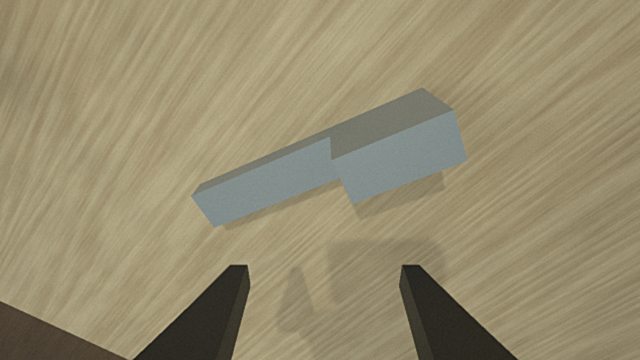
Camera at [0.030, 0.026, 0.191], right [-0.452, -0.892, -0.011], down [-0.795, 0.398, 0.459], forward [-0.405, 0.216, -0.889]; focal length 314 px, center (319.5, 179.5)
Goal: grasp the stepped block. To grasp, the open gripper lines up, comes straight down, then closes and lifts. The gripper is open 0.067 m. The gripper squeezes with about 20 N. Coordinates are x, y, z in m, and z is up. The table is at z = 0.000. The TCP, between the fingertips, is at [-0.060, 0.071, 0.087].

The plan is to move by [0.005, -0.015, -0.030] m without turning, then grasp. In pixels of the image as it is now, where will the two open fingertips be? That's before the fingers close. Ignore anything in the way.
[280, 216] and [411, 216]

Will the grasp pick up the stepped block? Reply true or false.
false

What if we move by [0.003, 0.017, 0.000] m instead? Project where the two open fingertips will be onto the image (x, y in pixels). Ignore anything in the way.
[212, 282] and [361, 282]

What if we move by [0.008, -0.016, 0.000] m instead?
[270, 250] and [429, 250]

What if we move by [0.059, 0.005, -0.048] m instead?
[197, 131] and [329, 131]

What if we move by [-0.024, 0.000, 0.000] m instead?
[276, 308] and [417, 308]

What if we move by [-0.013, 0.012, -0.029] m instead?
[254, 258] and [376, 258]

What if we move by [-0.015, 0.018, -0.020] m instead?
[244, 278] and [370, 279]

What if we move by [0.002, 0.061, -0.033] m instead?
[170, 266] and [286, 266]

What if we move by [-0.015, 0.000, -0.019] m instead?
[272, 267] and [402, 267]
